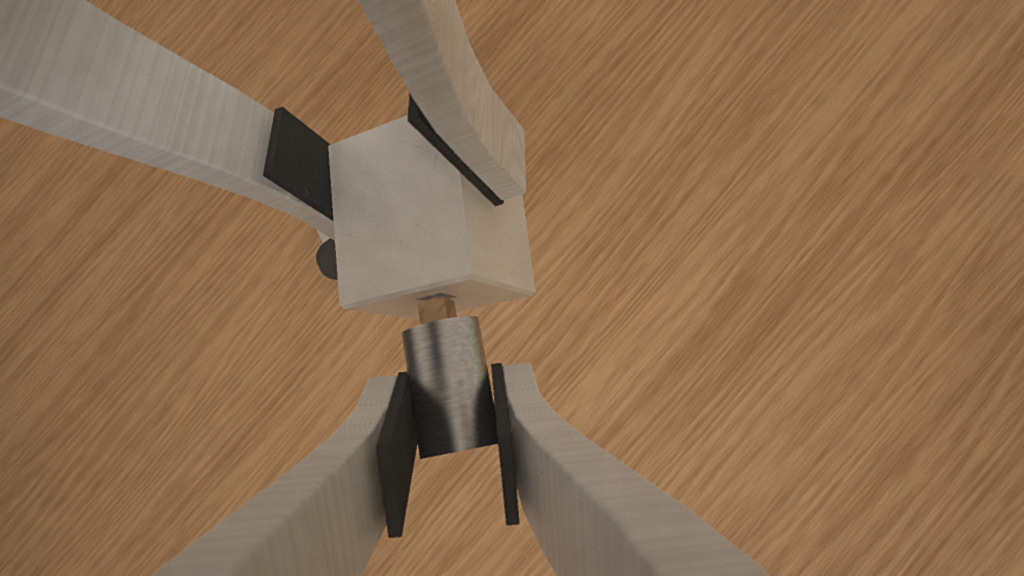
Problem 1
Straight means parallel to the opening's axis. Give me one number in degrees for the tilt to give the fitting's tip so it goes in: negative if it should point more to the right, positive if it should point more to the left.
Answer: -3°
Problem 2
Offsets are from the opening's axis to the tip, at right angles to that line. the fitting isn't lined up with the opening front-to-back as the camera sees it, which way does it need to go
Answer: back, away from the camera
